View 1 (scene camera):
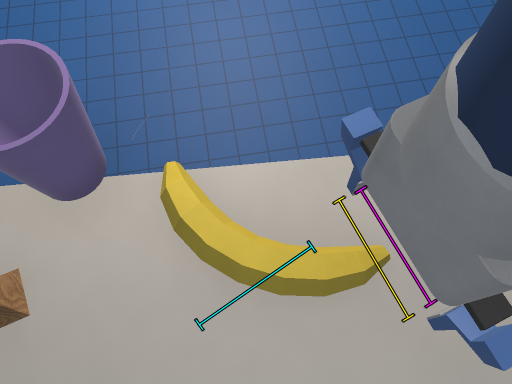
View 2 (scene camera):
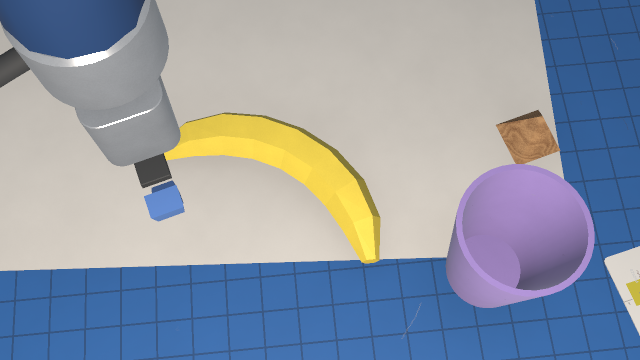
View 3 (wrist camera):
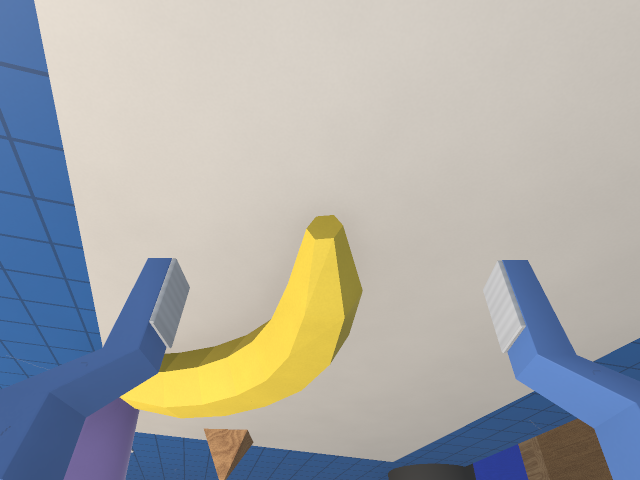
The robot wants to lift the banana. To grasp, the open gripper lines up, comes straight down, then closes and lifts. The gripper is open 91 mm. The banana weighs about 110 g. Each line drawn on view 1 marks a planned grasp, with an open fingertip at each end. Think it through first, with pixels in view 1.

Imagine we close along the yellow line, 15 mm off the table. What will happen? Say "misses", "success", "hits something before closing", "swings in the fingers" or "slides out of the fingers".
Open fingertips: [339, 200] and [408, 317]
Way in: clear.
The fingers overlap it by 7 mm from their tips.
They meet a corner or a slope.
That's too steep for friction to hold.
Answer: slides out of the fingers
